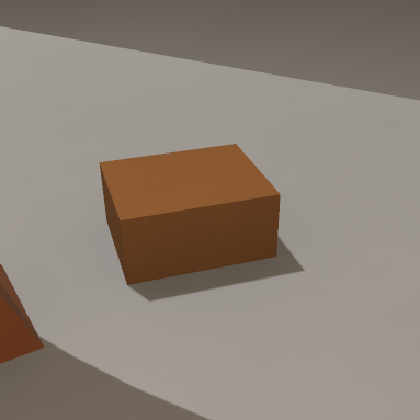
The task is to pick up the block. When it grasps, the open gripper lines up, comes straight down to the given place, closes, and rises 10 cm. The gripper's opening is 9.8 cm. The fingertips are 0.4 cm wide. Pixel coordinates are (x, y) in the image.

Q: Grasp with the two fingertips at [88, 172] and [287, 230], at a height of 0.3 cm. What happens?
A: It slips out as the fingers close.
